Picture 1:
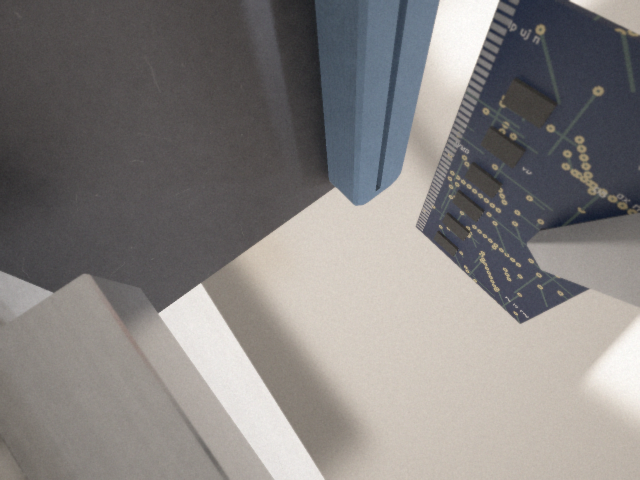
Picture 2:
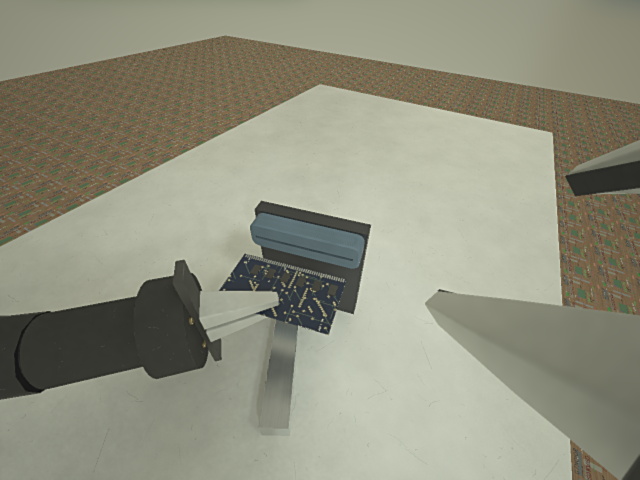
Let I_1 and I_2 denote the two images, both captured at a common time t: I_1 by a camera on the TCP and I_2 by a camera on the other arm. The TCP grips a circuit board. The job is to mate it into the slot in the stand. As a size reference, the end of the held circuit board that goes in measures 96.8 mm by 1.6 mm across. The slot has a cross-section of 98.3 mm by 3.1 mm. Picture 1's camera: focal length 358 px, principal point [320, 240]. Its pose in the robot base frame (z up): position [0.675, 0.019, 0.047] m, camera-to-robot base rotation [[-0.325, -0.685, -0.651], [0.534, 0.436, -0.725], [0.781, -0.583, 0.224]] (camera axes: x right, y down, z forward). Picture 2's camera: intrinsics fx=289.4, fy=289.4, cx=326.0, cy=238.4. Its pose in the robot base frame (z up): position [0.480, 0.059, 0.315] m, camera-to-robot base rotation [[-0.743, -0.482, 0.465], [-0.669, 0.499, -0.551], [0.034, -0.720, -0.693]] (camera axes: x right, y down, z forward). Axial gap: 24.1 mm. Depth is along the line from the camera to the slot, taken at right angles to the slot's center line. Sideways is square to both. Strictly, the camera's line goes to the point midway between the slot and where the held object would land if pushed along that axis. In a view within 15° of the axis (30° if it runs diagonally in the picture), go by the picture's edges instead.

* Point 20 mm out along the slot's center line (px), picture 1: [434, 141]
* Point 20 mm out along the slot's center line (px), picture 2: [295, 263]

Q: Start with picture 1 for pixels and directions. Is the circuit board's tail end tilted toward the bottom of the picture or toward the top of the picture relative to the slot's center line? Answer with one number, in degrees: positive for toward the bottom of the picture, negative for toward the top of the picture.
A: 0
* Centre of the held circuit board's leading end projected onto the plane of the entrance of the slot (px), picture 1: [389, 106]
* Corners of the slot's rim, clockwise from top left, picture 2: [256, 235], [351, 258], [351, 261], [257, 237]
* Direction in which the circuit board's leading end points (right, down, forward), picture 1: [-0.62, -0.69, 0.38]
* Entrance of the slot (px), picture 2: [302, 248]
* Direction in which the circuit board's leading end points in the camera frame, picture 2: [0.29, -0.66, 0.70]
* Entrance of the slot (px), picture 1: [389, 105]
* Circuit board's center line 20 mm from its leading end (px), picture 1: [497, 192]
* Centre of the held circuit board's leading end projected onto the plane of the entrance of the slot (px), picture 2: [303, 248]
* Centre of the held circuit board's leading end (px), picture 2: [293, 266]
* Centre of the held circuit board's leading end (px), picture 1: [444, 150]
